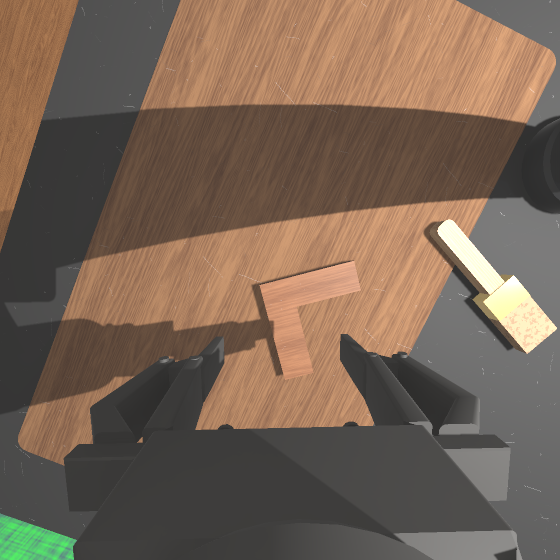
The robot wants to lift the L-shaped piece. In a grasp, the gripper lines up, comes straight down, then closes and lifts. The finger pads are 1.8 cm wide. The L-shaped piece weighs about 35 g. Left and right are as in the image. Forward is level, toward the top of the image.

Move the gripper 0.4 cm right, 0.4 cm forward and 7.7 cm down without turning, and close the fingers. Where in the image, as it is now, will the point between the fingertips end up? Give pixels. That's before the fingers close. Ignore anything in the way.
(285, 315)

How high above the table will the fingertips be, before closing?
0.8 cm

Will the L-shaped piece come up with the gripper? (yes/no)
yes

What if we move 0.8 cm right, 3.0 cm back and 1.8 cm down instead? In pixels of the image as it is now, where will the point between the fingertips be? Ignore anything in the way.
(291, 378)

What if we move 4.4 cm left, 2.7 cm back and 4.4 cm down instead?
(229, 360)
